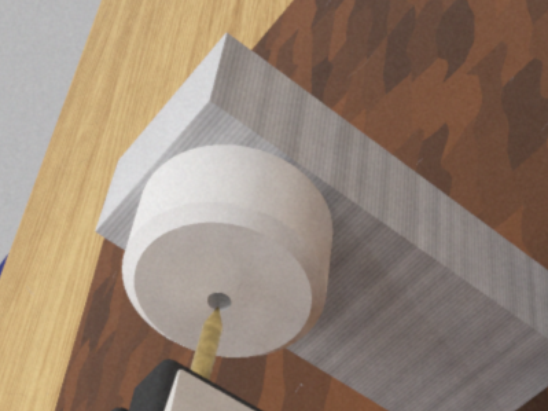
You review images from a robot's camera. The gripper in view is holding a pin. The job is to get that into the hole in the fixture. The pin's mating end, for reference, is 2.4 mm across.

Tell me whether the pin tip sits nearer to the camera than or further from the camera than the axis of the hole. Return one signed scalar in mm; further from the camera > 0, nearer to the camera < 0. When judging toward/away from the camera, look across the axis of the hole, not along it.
0.0
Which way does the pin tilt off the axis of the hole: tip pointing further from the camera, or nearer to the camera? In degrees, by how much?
further, 1°
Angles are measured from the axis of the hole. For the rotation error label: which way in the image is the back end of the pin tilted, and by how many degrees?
Left, 2°
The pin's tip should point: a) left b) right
a
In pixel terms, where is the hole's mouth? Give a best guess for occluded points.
(219,301)
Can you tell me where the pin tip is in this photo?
(218,307)
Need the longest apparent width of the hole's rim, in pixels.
25 px
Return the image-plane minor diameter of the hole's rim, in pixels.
18 px
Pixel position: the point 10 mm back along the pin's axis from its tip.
(203,363)
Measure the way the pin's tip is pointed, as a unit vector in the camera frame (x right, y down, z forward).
[0.03, -0.69, 0.72]
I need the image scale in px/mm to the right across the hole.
8.5
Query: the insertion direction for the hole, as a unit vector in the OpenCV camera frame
[0.00, -0.72, 0.70]
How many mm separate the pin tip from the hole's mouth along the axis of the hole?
1.2 mm
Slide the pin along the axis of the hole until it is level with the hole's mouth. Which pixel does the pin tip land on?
(219,301)
